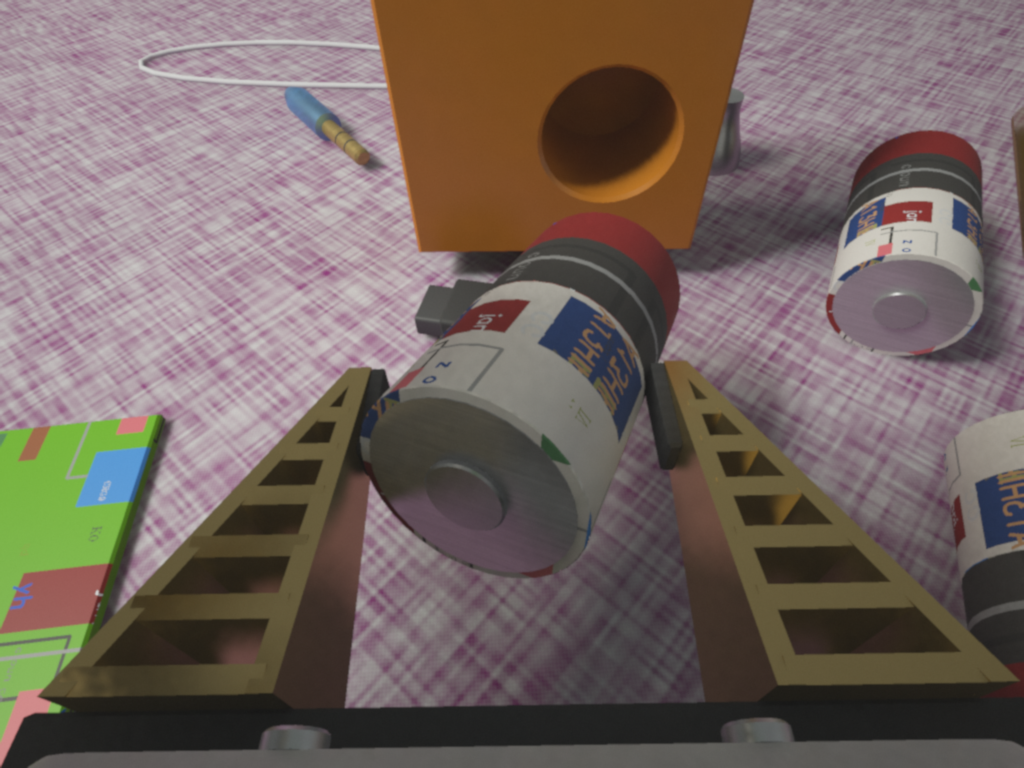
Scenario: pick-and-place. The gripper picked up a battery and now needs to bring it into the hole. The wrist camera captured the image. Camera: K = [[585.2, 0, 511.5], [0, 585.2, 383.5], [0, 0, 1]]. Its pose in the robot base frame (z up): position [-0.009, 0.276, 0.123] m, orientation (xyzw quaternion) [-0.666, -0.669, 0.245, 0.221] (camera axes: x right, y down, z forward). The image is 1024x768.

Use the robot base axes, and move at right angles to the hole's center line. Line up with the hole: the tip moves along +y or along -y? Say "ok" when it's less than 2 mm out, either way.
+y

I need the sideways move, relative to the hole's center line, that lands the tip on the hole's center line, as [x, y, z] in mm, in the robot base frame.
[0.0, 5.7, 6.6]

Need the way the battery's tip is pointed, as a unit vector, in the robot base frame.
[-0.90, 0.37, -0.25]

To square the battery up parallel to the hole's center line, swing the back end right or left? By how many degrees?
right, 18 degrees

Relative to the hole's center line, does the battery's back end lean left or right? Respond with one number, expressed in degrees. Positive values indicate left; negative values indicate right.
18

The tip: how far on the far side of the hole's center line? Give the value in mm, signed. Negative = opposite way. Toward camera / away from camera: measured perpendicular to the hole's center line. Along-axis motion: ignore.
5

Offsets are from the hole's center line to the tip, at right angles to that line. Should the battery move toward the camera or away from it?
toward

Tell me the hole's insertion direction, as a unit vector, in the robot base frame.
[-1.00, 0.00, 0.00]

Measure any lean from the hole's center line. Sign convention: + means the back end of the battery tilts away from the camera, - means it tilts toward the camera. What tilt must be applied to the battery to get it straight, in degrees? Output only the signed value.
+20

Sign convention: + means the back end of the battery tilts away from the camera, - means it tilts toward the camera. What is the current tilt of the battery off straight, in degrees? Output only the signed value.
-20

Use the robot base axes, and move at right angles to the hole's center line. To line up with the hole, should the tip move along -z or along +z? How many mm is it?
+z, 7 mm

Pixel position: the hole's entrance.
(609, 140)

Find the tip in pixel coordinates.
(598, 290)

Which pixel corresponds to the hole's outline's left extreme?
(542, 154)

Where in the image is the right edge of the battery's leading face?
(680, 287)

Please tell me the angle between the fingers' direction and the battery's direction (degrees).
27 degrees

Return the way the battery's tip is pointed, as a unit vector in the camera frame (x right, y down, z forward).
[0.39, -0.55, 0.74]

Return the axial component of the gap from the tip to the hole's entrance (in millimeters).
47 mm

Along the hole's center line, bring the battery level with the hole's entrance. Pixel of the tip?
(584, 165)
